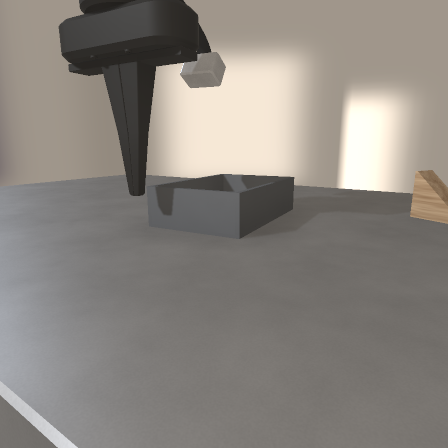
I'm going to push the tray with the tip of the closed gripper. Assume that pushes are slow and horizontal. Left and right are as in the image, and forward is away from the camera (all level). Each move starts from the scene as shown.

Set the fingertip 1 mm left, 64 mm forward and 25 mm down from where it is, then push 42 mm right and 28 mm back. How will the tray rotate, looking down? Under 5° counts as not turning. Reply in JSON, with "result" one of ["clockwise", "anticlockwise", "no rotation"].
{"result": "anticlockwise"}

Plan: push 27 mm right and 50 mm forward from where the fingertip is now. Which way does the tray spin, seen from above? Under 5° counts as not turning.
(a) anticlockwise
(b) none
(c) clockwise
c

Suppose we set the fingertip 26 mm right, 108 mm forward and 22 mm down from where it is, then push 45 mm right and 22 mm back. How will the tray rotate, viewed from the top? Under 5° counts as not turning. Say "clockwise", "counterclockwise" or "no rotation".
clockwise

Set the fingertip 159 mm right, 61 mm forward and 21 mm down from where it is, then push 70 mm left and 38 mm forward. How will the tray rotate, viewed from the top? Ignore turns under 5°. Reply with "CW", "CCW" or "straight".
CCW

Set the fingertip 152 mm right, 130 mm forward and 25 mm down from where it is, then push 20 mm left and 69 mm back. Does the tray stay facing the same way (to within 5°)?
No

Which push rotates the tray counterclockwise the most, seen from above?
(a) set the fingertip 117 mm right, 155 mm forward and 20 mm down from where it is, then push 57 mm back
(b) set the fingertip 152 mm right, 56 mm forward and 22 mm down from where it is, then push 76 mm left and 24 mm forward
(b)

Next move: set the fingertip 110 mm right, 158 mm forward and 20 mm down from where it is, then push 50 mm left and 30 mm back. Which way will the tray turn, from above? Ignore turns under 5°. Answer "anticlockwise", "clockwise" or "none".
anticlockwise

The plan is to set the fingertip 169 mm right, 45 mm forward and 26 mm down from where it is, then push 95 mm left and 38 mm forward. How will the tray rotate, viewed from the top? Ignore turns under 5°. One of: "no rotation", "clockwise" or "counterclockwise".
counterclockwise

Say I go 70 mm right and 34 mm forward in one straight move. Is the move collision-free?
No

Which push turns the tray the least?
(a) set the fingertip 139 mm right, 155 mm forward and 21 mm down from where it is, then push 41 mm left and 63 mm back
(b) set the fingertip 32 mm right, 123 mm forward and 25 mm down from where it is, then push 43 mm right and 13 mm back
(a)

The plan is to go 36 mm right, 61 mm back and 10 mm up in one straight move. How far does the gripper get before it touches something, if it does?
All the way

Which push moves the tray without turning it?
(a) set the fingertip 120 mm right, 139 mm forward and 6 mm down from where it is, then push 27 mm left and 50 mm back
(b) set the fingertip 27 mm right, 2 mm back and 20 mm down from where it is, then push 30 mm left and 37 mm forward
(a)
